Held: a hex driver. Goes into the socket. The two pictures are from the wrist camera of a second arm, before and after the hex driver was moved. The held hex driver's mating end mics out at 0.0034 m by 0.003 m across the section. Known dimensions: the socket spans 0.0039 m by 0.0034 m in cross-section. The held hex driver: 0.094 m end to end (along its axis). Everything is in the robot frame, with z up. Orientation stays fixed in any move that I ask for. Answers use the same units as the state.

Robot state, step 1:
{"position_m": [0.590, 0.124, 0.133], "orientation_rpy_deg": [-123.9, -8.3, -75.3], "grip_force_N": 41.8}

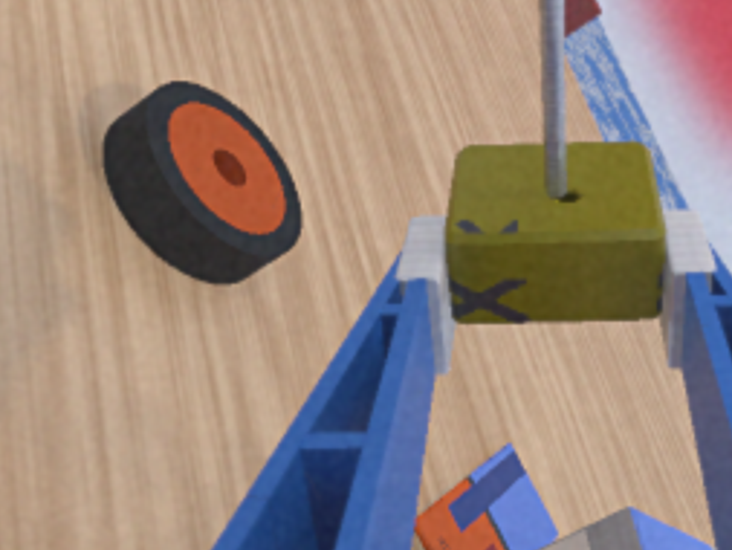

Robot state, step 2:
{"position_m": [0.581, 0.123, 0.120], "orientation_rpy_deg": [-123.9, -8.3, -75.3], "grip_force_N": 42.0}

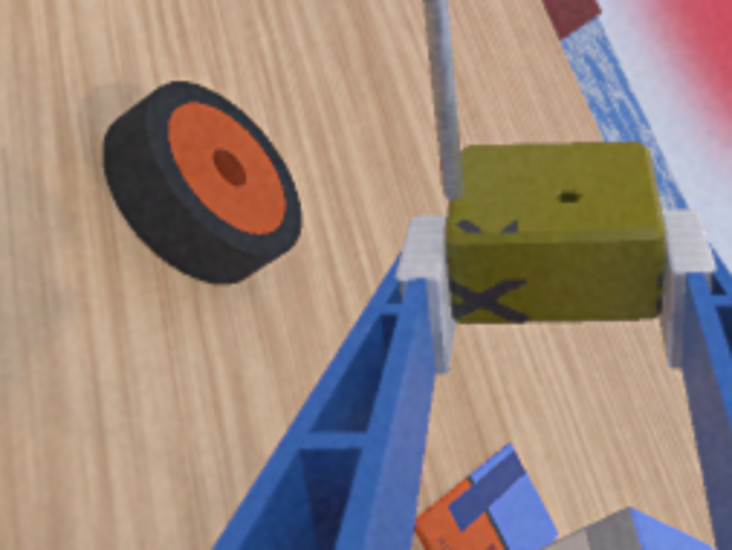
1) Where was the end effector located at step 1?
[0.590, 0.124, 0.133]
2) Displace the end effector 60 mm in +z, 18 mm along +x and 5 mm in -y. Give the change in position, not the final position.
[0.018, -0.005, 0.060]
